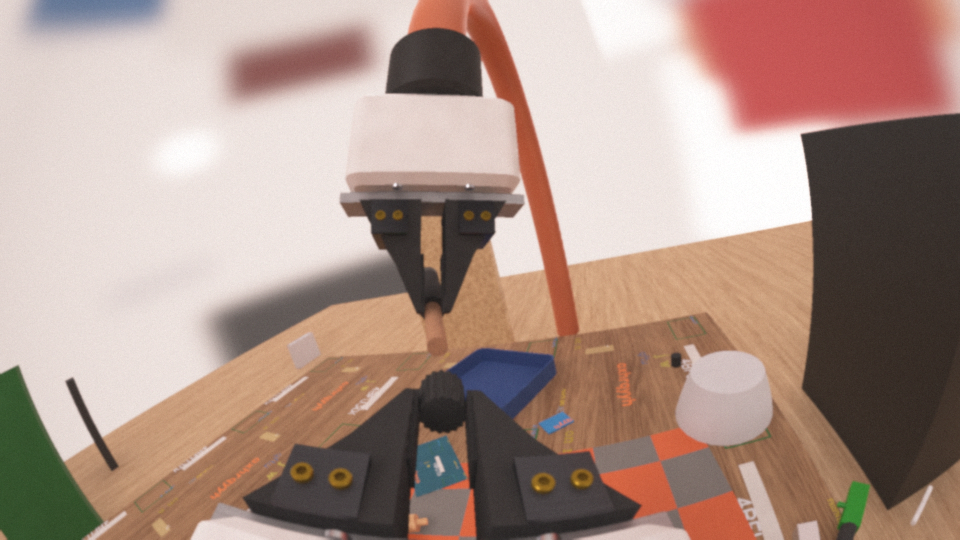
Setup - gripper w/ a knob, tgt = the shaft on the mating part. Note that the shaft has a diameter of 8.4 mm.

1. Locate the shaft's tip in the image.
(437, 347)
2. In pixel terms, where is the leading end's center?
(441, 388)
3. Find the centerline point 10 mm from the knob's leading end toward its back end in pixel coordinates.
(442, 406)
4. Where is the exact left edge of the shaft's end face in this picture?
(426, 348)
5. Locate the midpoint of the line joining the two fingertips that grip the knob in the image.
(442, 404)
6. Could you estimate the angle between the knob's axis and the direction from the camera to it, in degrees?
35°
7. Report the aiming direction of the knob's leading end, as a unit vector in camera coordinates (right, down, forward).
[-0.12, -0.26, 0.96]
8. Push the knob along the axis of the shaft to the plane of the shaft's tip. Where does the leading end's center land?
(437, 354)
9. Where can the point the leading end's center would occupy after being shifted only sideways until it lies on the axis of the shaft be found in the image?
(442, 379)
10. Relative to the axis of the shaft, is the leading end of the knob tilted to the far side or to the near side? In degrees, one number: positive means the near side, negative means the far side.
3
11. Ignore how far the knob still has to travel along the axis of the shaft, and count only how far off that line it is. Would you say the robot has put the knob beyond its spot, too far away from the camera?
Yes
